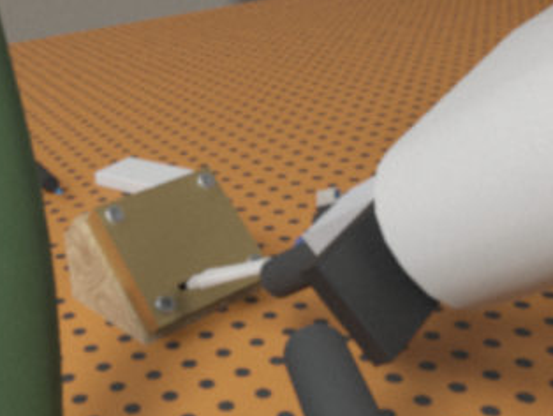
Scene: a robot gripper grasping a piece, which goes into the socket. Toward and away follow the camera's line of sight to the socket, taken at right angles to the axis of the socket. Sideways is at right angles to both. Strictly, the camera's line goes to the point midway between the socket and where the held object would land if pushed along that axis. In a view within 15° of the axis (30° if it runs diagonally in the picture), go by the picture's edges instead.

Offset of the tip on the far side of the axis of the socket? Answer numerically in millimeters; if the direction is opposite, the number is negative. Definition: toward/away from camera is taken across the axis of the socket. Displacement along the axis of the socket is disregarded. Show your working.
Tip at (191, 282), socket at (185, 285)
Gap along the axis ≈ 5.9 mm
Pushed straight in, it lands at (184, 289)
Its miss has a component of 3.1 px closer to the camera
Scale that way ≈ 2.51 px/mm
Offset = 3.1 / 2.51 = 1.2 mm
Answer: -1.2
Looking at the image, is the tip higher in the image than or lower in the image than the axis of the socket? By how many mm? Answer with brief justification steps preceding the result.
Tip at (191, 282), socket at (185, 285)
Gap along the axis ≈ 5.9 mm
Pushed straight in, it lands at (184, 289)
Its miss has a component of 2.0 px down in the image
Scale that way ≈ 3.04 px/mm
Offset = 2.0 / 3.04 = 0.7 mm
Answer: Lower, 0.7 mm
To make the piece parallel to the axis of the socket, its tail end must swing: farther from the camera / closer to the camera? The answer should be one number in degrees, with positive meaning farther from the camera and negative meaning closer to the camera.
-11
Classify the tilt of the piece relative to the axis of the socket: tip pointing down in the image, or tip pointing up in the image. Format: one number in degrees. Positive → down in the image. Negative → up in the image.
-22
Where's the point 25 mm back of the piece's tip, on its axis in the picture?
(251, 268)
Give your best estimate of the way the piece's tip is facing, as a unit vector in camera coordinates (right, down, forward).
[-0.67, 0.26, 0.69]
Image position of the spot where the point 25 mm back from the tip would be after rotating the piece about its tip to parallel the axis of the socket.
(225, 250)
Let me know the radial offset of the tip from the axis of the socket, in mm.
1.4 mm
